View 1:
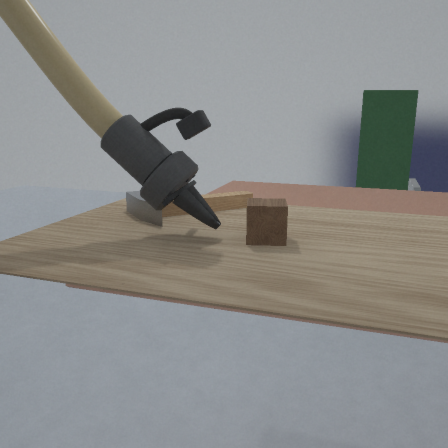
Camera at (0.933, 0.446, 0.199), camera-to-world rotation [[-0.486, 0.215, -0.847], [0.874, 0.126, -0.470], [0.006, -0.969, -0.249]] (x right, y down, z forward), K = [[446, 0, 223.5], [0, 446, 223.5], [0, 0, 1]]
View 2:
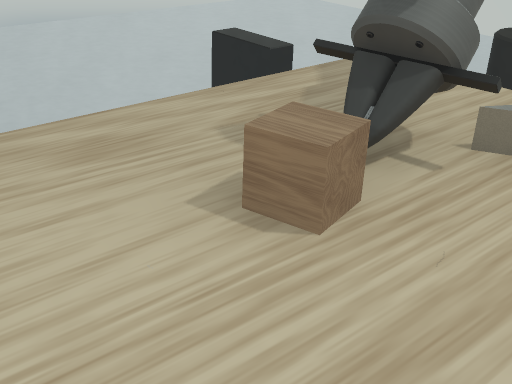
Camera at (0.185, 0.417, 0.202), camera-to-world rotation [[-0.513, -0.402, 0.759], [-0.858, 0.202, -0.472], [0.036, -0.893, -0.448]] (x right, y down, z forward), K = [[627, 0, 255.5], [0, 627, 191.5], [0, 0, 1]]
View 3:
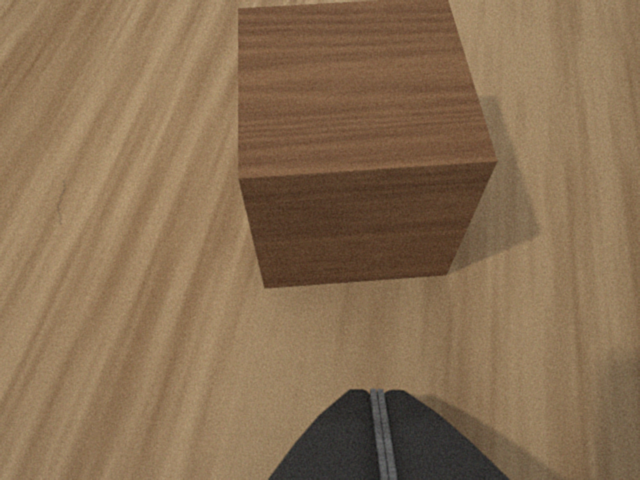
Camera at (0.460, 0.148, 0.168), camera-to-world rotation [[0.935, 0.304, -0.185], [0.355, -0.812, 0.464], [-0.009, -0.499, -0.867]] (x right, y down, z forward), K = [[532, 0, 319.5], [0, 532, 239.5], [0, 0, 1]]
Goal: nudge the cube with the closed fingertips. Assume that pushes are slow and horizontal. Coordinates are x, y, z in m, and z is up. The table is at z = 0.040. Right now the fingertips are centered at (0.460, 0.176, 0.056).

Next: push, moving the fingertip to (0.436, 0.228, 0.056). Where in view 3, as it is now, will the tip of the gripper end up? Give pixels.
(347, 181)

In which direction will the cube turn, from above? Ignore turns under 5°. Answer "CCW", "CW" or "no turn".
no turn

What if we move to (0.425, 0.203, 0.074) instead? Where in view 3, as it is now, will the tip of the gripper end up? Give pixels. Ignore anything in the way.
(265, 203)

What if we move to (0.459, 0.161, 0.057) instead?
(343, 474)

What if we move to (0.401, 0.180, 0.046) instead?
(149, 311)
